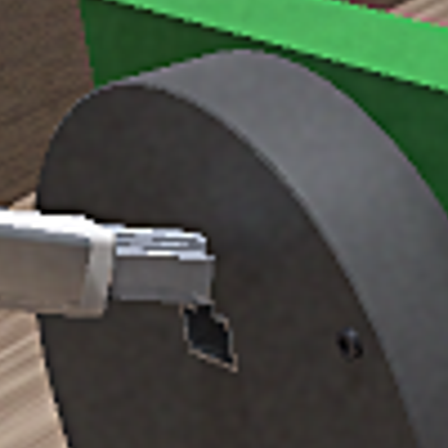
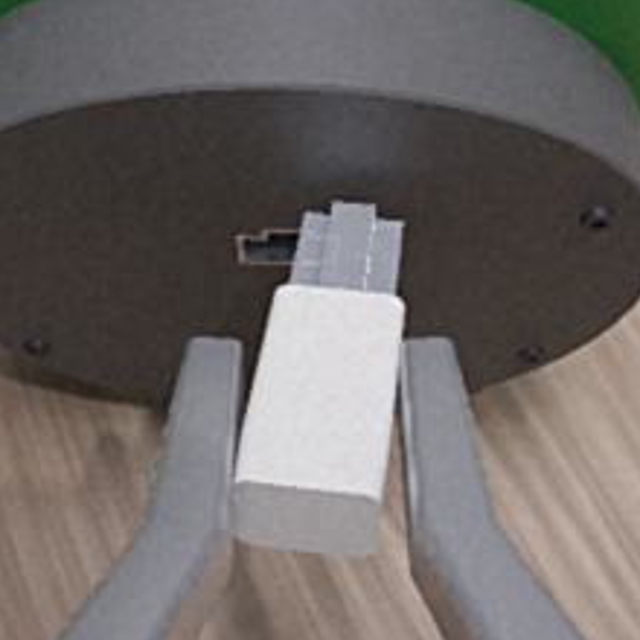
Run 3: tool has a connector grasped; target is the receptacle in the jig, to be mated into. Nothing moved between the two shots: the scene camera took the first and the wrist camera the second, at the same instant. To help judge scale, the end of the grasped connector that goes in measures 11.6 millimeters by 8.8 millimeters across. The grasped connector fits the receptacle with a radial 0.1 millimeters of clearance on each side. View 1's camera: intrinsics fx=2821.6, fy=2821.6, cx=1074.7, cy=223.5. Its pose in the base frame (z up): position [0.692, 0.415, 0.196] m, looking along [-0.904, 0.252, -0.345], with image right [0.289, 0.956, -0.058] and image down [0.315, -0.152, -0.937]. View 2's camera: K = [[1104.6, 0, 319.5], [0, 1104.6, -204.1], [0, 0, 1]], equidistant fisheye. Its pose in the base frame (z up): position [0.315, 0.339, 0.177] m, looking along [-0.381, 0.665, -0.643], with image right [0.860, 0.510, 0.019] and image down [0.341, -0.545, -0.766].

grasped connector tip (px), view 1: (195, 273)
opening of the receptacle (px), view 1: (208, 336)
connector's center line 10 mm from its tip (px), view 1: (128, 268)
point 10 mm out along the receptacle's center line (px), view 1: (148, 357)
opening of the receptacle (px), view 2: (288, 251)
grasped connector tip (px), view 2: (352, 236)
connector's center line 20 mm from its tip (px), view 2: (332, 357)
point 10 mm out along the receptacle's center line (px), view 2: (287, 319)
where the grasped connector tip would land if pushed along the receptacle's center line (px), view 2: (352, 204)
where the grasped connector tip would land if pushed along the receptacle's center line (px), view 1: (222, 264)

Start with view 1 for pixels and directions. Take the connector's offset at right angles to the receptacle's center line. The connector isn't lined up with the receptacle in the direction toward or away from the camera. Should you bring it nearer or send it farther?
Farther

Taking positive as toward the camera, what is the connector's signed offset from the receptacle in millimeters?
+12.2 mm

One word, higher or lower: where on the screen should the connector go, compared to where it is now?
lower

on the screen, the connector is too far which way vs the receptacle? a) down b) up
b

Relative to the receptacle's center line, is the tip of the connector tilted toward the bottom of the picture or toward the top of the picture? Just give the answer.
down

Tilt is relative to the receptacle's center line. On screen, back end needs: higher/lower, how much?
Lower, 22°
